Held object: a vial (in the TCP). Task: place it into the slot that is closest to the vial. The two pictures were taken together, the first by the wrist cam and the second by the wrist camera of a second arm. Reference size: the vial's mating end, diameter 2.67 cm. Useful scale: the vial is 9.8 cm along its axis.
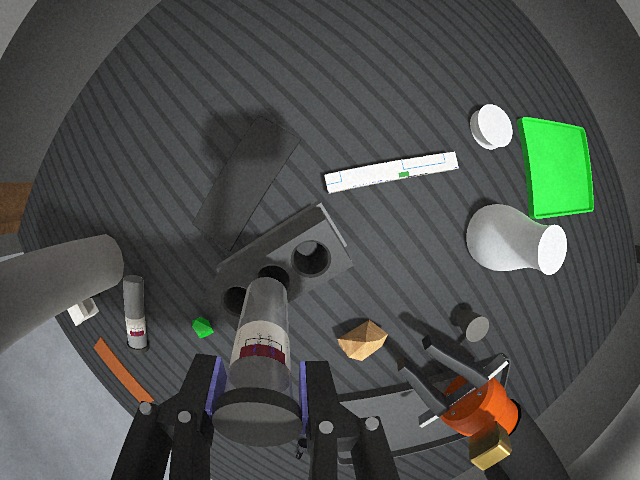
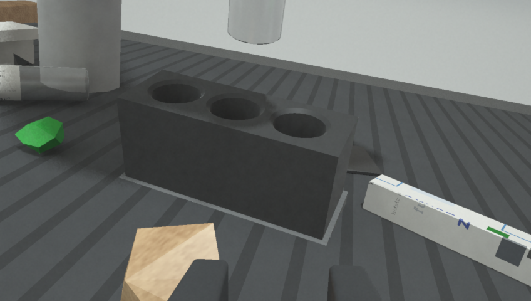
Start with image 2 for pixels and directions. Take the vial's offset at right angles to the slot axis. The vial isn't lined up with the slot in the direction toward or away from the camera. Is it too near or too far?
Too far

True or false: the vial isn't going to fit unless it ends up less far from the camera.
True

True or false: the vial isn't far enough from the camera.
False

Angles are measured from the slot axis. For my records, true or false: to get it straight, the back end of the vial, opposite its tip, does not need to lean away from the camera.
False

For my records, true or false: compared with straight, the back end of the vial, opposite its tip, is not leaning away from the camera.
True

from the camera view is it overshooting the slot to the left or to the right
to the right

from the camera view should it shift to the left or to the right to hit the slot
to the left

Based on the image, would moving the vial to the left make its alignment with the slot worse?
No
